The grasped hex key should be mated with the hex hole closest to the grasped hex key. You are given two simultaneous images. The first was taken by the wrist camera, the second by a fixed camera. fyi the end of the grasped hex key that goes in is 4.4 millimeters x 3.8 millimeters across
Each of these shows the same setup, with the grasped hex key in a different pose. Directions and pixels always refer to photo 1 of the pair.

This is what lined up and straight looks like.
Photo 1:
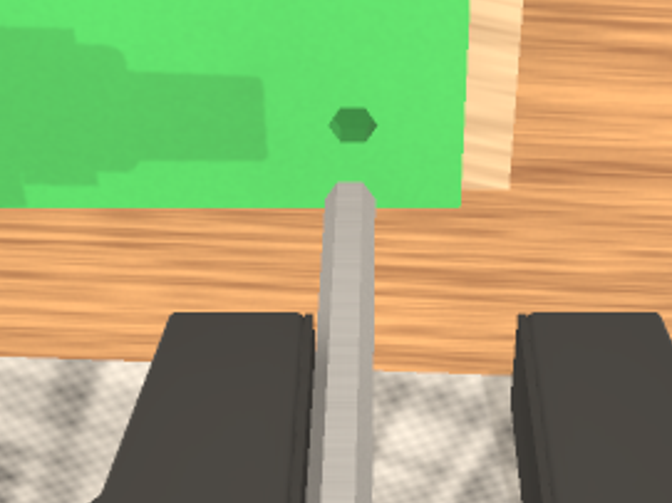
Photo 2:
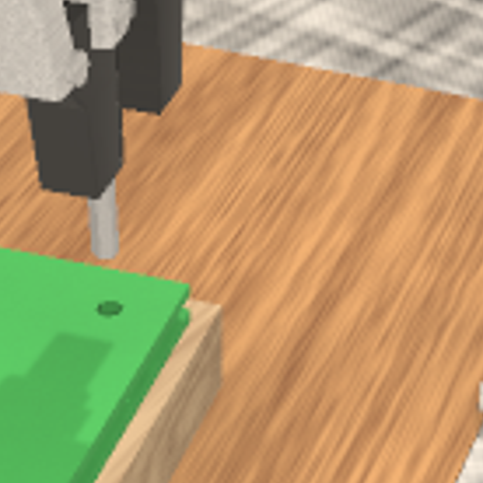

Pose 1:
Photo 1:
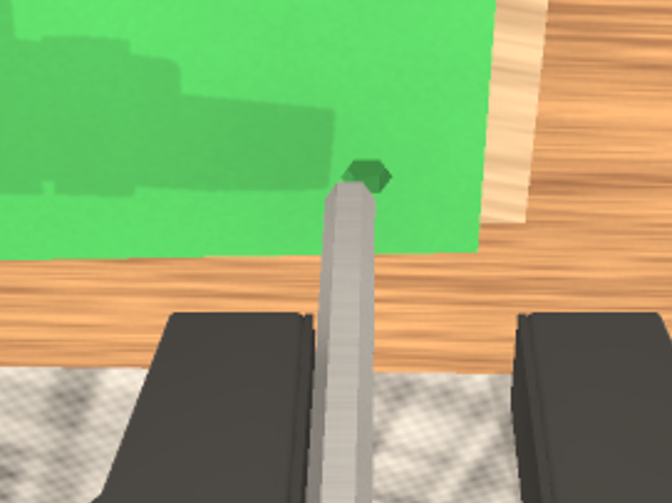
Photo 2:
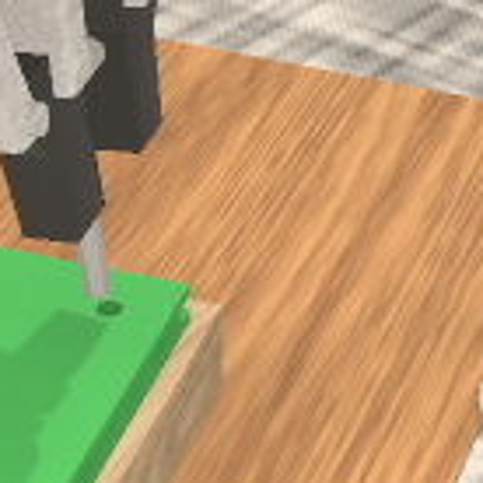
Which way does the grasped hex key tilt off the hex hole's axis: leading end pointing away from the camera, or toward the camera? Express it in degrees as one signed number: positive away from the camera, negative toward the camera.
5.0
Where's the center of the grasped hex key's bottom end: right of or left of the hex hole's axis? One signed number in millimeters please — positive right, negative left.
-1.5
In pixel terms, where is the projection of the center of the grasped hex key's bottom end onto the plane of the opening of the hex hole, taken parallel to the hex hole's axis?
(350, 167)
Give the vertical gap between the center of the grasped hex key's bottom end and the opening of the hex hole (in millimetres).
3.8 mm

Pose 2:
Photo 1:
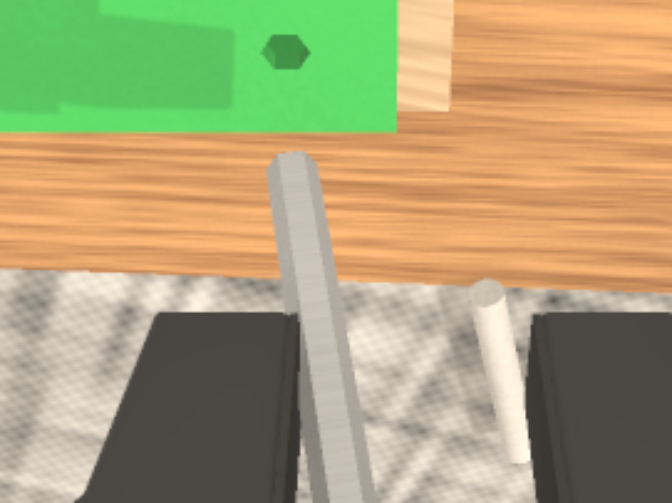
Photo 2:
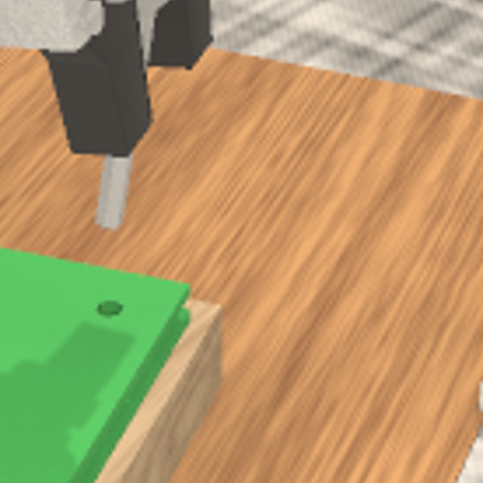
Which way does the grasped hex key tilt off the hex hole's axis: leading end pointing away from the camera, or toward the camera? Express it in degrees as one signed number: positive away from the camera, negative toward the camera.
-6.8
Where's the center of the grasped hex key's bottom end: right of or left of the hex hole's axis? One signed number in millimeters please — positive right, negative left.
1.4
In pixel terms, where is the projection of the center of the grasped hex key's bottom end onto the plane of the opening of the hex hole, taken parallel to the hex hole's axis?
(300, 54)
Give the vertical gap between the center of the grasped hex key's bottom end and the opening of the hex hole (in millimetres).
15.5 mm

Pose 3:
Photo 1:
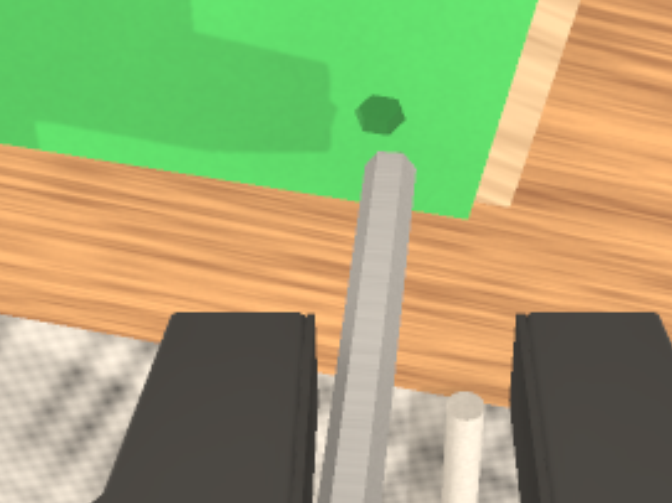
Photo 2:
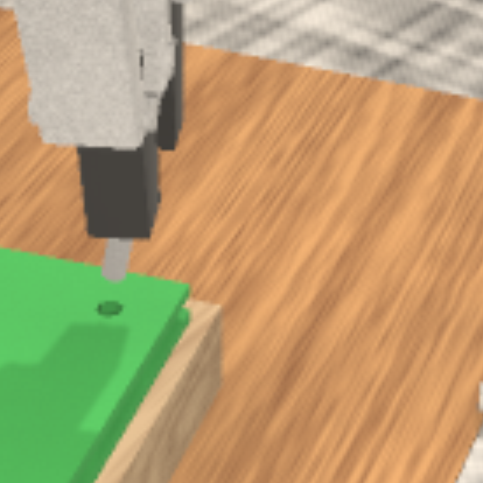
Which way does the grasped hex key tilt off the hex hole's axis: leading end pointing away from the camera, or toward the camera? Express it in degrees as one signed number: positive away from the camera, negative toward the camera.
-12.6
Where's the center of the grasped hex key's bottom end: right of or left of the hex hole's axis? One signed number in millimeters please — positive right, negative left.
0.9
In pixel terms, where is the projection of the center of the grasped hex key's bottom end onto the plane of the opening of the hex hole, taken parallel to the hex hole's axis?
(390, 122)
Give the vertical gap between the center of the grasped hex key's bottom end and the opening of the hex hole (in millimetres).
6.2 mm

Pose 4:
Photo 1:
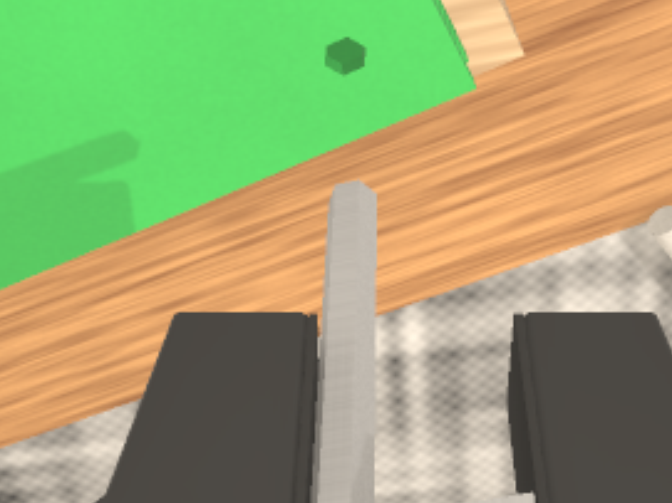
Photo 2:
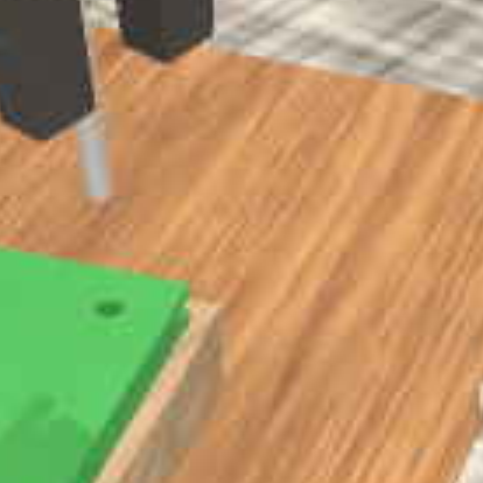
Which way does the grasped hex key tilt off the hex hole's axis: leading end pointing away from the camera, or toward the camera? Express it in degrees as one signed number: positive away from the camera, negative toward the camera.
0.6
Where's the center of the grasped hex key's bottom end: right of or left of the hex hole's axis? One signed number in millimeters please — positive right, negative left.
-0.9
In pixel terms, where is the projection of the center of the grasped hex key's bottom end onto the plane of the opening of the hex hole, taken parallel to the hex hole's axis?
(336, 61)
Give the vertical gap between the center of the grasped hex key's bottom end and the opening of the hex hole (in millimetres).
22.3 mm

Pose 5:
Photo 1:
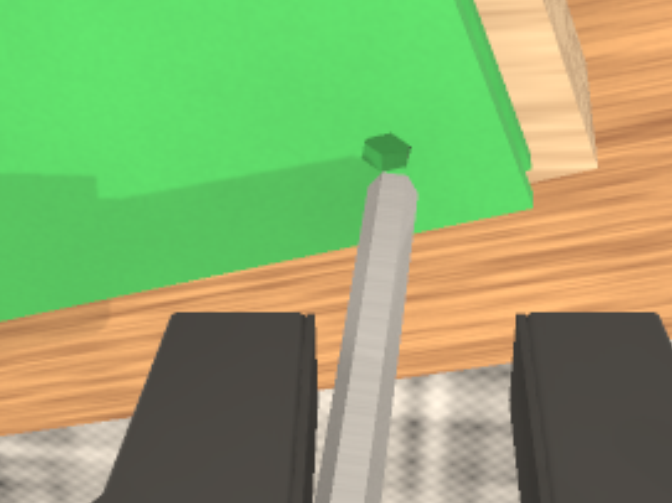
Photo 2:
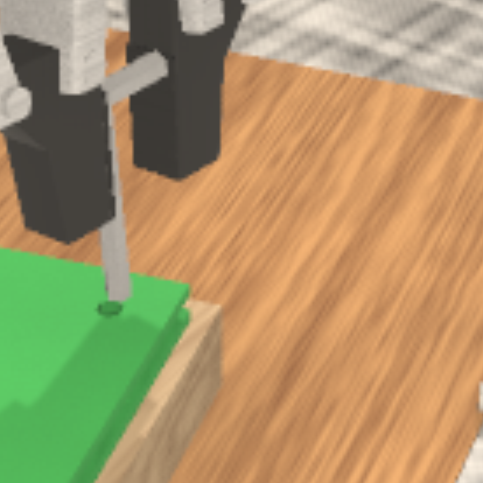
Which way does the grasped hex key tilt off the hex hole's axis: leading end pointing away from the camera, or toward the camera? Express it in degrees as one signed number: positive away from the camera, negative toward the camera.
0.6
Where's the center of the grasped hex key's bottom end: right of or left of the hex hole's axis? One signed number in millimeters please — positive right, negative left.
0.9
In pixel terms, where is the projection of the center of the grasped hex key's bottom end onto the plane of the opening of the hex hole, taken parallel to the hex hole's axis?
(395, 166)
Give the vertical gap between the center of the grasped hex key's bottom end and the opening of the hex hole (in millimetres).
2.9 mm
